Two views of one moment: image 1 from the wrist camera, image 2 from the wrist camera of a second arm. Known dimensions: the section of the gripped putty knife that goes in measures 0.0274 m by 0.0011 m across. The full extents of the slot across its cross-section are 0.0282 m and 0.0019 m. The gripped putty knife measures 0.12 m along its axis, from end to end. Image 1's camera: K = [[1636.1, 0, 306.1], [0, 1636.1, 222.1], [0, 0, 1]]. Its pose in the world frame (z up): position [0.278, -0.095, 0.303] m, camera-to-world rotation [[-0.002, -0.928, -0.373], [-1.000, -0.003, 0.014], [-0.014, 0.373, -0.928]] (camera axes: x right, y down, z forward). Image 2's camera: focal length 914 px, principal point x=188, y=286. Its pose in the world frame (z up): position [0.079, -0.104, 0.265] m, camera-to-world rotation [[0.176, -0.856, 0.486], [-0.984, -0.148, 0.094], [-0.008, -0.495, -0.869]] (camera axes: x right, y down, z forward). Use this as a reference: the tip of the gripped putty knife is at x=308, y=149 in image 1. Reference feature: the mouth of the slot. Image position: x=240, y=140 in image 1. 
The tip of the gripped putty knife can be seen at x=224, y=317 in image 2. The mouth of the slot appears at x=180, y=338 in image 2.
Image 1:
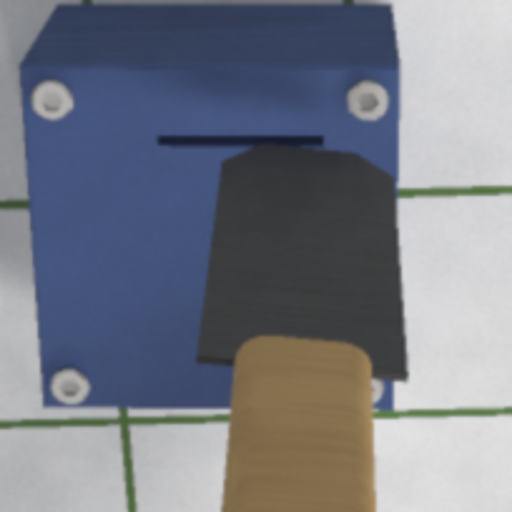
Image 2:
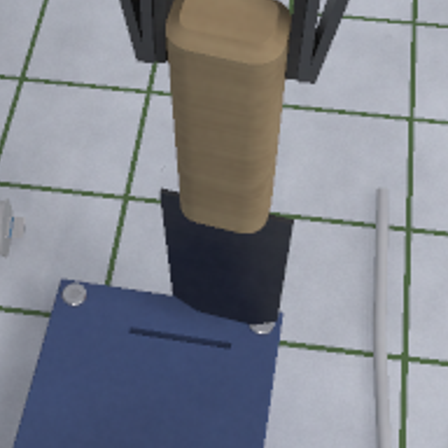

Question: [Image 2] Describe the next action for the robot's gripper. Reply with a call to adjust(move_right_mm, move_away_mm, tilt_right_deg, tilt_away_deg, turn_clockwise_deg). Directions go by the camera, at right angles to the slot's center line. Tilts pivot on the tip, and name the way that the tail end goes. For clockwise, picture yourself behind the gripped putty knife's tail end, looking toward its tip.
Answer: adjust(-11.9, -0.5, 1, 7, -6)

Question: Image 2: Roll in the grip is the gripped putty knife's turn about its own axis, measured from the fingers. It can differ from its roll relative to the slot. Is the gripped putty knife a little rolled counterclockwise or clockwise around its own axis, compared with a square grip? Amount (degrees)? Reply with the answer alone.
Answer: Clockwise, 6°
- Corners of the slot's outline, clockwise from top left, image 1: x=157, y=135, x=324, y=135, x=324, y=146, x=157, y=146
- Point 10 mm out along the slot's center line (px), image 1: x=237, y=161
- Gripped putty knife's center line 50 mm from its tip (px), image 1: x=303, y=316
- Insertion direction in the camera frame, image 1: [0.01, -0.37, 0.93]
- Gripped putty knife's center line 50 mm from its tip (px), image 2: x=225, y=233
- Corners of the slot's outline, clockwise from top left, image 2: x=130, y=327, x=231, y=342, x=230, y=349, x=128, y=333
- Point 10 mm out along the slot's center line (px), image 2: x=179, y=321
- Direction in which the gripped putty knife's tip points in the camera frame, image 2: [0.03, 0.38, 0.92]
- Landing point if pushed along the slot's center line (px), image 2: x=223, y=336
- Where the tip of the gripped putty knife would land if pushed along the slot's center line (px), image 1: x=309, y=127
